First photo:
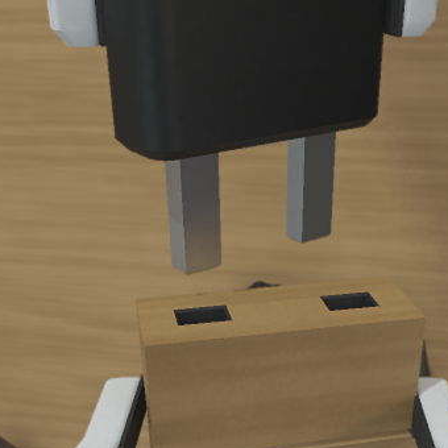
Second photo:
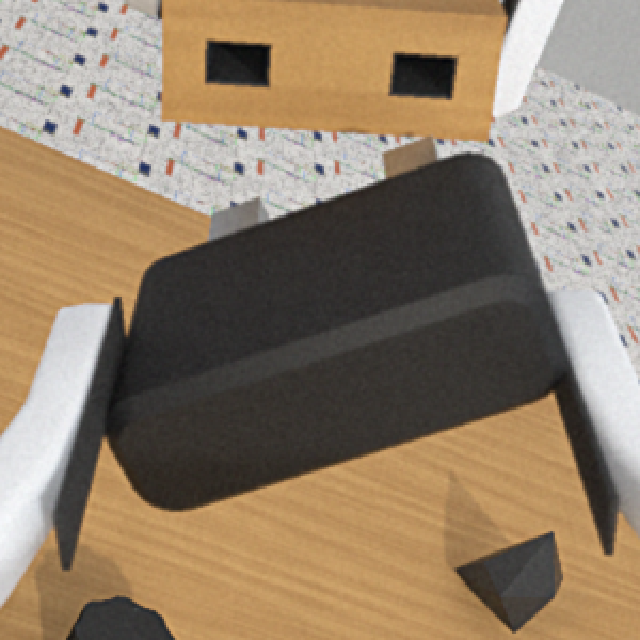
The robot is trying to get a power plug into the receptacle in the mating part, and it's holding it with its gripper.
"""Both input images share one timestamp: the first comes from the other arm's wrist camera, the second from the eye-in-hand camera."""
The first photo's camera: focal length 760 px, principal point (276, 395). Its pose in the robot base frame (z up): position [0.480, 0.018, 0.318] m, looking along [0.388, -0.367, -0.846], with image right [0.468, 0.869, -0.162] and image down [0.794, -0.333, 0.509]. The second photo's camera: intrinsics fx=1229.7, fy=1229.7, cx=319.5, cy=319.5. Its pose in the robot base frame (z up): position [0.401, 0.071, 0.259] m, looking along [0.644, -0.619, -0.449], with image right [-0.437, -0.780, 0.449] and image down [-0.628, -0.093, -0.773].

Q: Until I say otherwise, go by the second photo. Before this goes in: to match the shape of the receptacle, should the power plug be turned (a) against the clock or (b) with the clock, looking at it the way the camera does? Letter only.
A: b

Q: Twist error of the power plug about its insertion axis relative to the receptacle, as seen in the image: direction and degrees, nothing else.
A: counterclockwise 25°

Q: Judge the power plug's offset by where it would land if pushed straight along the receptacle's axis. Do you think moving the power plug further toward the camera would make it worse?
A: No

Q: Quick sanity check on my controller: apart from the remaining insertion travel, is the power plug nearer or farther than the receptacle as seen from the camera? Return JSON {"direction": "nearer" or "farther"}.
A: {"direction": "farther"}

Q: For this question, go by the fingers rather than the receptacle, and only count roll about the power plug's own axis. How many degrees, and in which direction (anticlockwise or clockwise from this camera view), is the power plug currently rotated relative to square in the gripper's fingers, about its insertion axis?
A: 19°, anticlockwise

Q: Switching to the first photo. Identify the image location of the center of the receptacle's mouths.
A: (277, 307)

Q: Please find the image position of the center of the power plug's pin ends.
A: (255, 252)

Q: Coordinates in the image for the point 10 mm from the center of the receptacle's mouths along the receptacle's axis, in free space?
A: (277, 242)

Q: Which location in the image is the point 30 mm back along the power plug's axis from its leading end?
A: (254, 44)

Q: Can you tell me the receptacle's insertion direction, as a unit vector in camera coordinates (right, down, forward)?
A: [0.00, 0.86, 0.52]

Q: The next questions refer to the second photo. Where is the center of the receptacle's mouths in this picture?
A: (330, 70)

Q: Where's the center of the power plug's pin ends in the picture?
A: (326, 187)

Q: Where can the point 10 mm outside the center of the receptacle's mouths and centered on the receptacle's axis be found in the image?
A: (332, 99)

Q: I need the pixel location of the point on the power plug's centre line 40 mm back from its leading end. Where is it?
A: (331, 361)

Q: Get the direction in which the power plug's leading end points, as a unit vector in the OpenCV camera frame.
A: [-0.01, -0.50, 0.87]

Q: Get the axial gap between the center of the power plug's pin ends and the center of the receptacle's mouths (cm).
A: 0.4 cm

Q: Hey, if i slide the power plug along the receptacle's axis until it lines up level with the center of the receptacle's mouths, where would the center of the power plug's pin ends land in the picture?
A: (325, 175)

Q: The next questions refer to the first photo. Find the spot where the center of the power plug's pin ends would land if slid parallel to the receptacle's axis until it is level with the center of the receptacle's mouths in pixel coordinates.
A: (255, 273)
